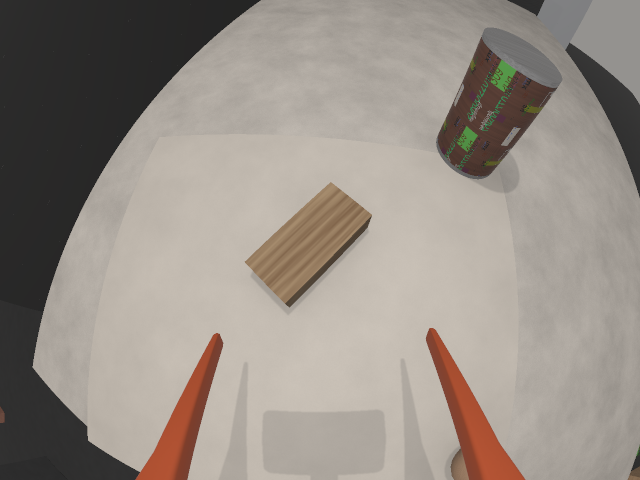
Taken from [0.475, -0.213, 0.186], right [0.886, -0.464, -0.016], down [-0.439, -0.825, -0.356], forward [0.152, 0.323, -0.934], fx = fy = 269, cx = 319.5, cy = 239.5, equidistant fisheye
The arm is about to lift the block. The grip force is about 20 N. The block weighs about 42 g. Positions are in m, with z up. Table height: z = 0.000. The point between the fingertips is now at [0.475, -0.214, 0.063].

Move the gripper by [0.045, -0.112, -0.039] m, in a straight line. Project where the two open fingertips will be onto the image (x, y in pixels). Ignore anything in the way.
[396, 458] and [520, 424]

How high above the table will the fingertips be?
0.024 m

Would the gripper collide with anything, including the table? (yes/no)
no
